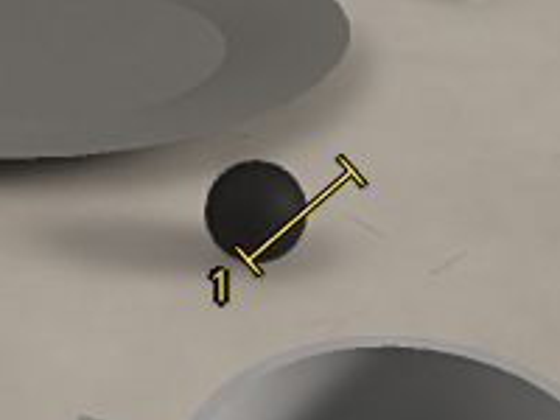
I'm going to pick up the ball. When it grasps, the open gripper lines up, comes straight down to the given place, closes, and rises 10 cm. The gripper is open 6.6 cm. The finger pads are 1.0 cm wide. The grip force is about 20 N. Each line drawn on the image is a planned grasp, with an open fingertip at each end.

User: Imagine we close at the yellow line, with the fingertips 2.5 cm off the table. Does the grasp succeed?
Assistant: No
